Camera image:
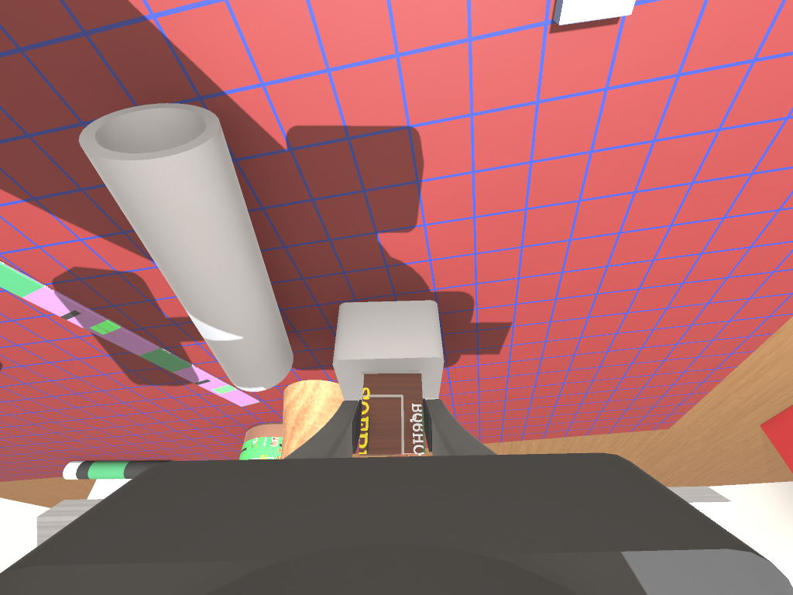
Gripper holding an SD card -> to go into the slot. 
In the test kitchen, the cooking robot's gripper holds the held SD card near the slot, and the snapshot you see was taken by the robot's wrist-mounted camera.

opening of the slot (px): (390, 372)
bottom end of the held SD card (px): (392, 374)
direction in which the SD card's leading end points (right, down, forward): [-0.01, -0.76, 0.65]
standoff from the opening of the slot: 1.6 mm
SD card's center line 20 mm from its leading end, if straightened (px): (393, 421)
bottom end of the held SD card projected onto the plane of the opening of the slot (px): (392, 371)
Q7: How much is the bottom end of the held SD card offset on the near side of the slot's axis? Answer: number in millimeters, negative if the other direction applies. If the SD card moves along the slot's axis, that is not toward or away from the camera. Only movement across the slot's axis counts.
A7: +0.8
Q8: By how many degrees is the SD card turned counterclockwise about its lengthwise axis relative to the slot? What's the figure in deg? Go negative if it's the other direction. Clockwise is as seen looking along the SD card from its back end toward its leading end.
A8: -1
